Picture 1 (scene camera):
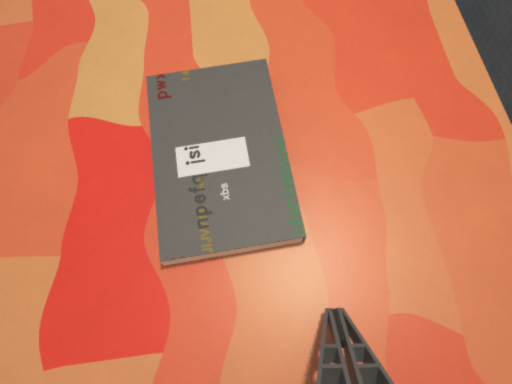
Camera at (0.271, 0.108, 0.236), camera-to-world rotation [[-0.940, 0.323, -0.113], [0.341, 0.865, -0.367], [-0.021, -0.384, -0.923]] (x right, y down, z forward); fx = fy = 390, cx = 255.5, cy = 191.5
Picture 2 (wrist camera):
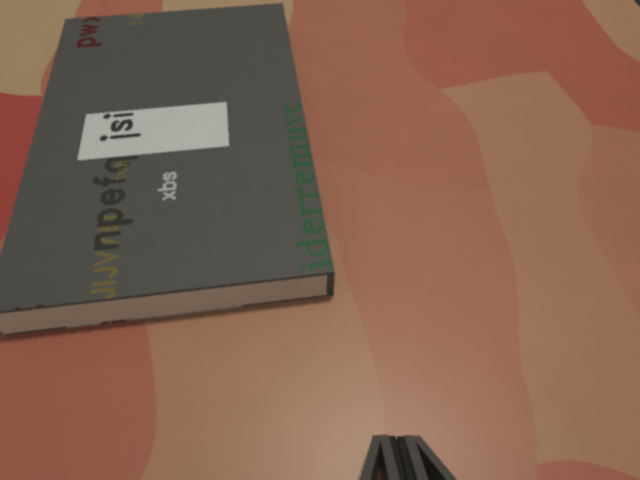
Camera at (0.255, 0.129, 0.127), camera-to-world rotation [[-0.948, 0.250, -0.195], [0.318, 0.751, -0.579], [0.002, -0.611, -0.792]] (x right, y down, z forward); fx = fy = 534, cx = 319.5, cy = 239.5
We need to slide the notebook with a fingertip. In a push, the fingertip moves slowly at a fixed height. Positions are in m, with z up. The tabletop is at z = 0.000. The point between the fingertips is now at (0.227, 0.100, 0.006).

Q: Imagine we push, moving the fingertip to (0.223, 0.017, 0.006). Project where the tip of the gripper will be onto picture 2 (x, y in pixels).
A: (300, 181)

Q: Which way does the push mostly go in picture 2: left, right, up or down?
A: up

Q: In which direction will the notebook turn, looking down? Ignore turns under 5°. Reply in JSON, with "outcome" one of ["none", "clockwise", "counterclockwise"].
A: {"outcome": "counterclockwise"}
